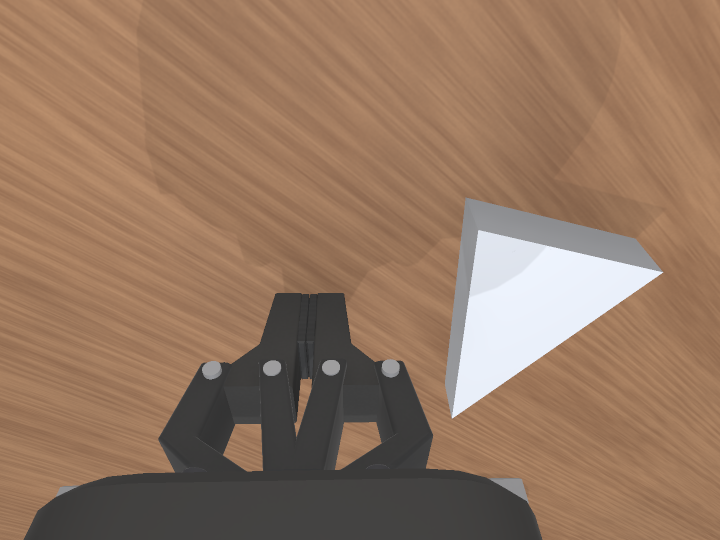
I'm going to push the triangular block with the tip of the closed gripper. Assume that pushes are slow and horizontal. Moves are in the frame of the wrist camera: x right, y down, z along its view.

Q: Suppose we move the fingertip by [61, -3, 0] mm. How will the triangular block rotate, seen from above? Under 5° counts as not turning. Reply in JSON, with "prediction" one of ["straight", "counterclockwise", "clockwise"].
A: {"prediction": "straight"}

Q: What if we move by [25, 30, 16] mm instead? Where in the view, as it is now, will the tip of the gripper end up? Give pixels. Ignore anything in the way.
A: [385, 393]
